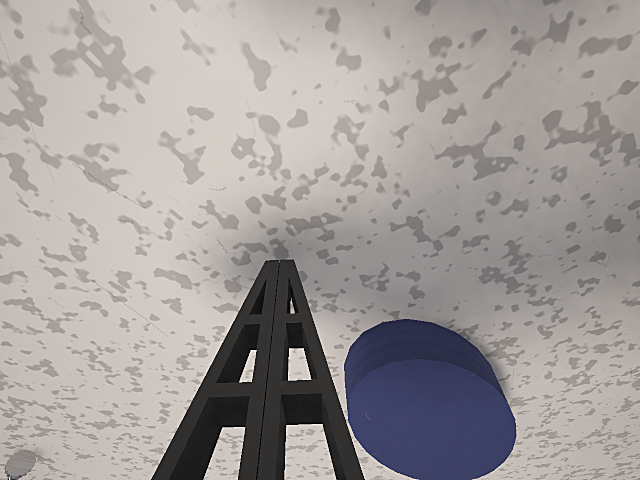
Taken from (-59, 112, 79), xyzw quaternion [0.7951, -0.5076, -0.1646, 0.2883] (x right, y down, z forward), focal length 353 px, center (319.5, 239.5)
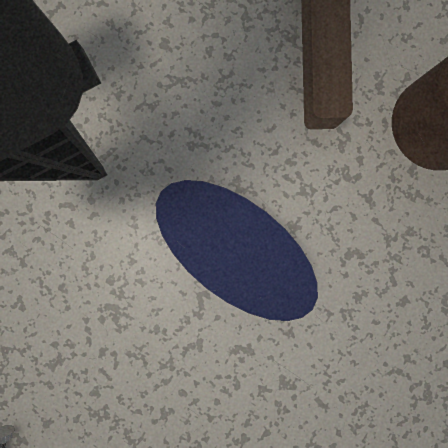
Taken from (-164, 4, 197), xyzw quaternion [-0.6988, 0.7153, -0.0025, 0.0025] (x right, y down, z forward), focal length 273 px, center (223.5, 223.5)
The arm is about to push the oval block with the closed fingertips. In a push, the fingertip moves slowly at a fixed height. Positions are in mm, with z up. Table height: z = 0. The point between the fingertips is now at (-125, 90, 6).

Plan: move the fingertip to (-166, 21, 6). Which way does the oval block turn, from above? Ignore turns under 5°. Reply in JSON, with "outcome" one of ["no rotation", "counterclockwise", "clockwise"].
{"outcome": "no rotation"}
